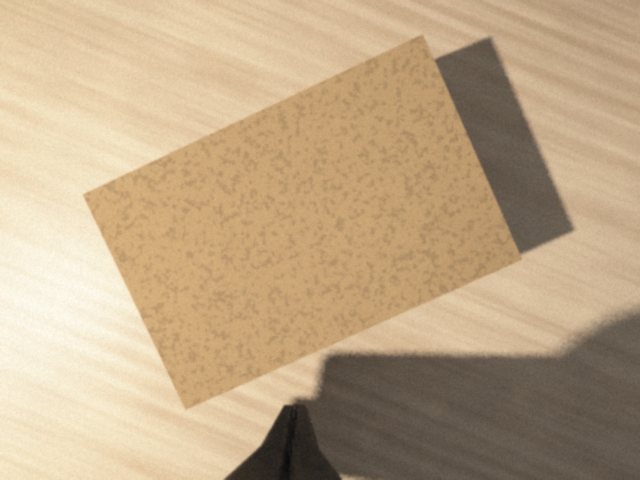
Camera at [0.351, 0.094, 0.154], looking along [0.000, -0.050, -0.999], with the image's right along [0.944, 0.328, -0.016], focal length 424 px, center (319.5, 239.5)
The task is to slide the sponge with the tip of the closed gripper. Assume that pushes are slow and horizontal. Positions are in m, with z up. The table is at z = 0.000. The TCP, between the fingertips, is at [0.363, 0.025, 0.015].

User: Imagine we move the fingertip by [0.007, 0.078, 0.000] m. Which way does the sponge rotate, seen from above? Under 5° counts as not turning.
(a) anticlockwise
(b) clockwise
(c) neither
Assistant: a

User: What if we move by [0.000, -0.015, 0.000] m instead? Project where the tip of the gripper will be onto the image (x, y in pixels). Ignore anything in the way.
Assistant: [281, 464]
